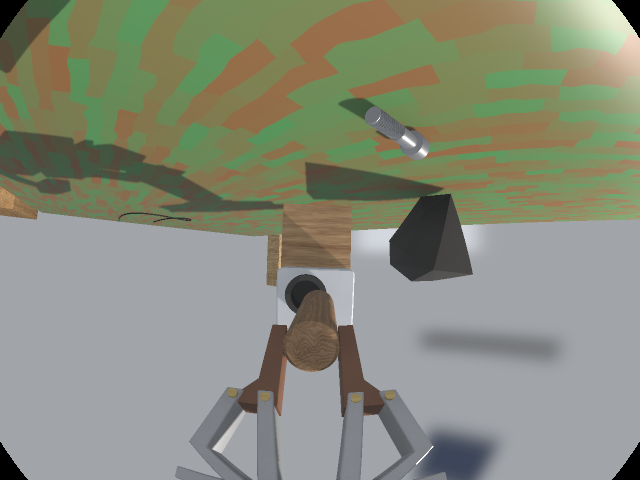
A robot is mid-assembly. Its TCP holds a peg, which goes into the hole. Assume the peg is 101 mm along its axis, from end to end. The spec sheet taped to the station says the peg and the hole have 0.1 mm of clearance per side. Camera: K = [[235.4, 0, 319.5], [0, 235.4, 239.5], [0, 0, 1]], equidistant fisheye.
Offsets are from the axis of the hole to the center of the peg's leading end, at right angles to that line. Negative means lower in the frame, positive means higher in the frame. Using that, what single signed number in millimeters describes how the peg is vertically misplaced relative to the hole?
-7.7 mm
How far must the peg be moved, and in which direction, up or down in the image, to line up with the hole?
7.7 mm up
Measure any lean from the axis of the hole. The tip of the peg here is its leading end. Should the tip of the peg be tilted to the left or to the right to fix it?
The tip should be tilted to the left.
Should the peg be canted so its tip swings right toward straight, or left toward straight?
Left
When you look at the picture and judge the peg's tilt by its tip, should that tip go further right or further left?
The tip should go further left.
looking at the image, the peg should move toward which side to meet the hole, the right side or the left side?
the left side
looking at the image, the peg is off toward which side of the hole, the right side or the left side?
the right side
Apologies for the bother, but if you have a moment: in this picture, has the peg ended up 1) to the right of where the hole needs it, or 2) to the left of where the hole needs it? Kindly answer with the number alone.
1
